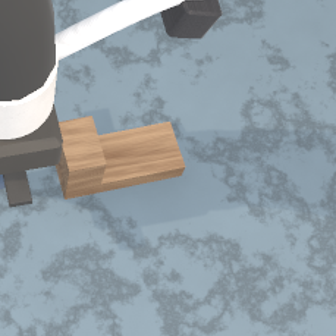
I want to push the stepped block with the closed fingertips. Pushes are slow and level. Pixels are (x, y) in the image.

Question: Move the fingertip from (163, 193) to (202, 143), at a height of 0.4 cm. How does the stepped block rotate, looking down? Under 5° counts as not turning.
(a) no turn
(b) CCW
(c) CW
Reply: b

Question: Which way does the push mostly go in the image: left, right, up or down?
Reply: up
